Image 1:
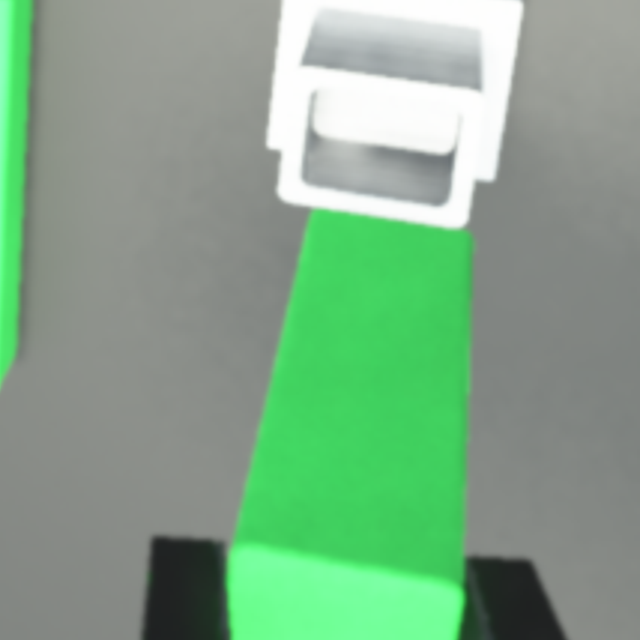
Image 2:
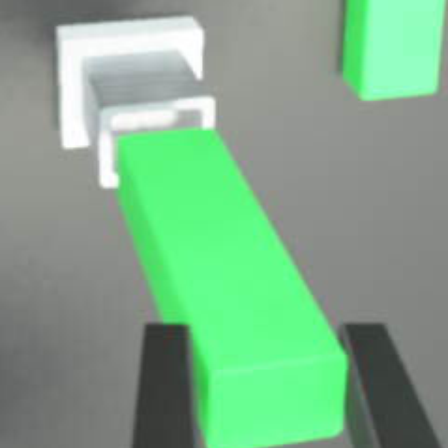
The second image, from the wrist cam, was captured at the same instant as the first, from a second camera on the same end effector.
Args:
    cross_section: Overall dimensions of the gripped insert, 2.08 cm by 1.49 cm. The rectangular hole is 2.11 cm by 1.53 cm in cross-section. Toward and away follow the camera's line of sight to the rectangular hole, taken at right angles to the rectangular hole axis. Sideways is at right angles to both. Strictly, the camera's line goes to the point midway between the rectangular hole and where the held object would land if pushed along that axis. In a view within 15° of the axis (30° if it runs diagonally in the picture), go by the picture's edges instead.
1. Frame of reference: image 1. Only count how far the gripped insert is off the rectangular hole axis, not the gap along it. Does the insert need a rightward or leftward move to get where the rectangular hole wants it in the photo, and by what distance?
Leftward, 3.1 mm

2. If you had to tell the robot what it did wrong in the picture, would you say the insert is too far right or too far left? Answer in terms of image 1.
I'd say it's too far right.

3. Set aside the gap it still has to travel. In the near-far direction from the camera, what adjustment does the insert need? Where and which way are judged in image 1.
Move it nearer the camera.

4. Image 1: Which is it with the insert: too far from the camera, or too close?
Too far from the camera, 7.3 mm.

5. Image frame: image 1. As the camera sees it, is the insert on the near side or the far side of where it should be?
the far side
